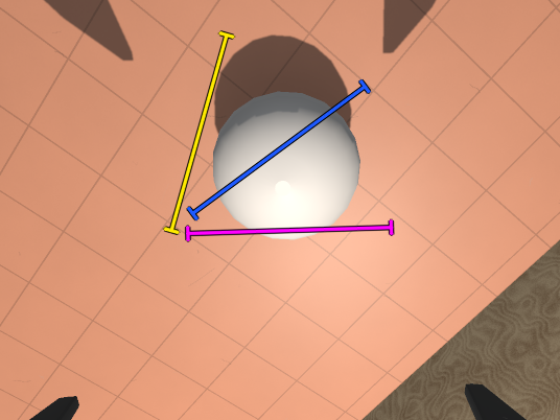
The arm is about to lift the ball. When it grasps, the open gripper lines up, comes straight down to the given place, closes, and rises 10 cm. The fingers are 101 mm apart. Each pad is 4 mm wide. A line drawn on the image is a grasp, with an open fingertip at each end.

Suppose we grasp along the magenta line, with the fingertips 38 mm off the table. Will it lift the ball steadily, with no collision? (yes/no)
no
